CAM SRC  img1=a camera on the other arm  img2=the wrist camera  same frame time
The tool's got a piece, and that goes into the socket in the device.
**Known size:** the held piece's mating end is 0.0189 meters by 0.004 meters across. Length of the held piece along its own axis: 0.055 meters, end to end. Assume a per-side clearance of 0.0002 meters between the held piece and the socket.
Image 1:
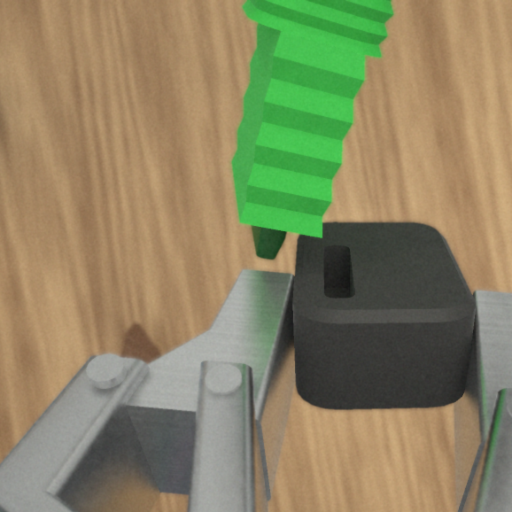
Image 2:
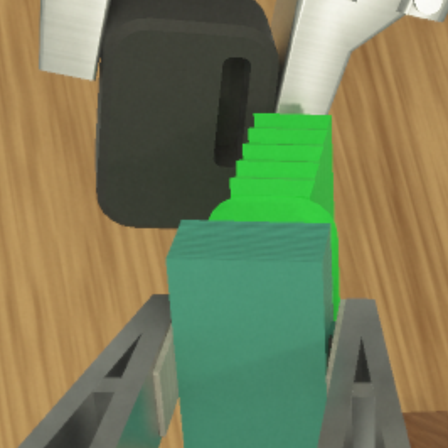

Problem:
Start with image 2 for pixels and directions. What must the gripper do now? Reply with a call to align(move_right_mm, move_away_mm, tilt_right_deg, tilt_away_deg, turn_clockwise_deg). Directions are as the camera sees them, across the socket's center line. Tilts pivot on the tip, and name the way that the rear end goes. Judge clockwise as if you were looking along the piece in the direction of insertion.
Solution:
align(-8.5, -13.0, 14, 4, 9)

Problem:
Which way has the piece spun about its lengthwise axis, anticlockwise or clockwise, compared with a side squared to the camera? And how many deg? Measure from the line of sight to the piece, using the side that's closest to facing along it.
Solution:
anticlockwise, 15°
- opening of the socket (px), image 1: (338, 269)
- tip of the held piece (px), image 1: (262, 240)
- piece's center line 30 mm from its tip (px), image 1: (304, 51)
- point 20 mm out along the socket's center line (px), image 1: (338, 138)
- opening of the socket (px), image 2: (231, 113)
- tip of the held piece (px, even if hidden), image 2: (302, 173)
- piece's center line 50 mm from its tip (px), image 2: (257, 341)
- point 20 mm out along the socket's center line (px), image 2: (244, 172)
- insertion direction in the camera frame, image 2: [-0.27, -0.50, 0.82]
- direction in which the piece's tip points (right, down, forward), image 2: [-0.02, -0.48, 0.88]
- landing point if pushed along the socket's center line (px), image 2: (301, 170)
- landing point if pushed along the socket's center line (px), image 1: (262, 245)
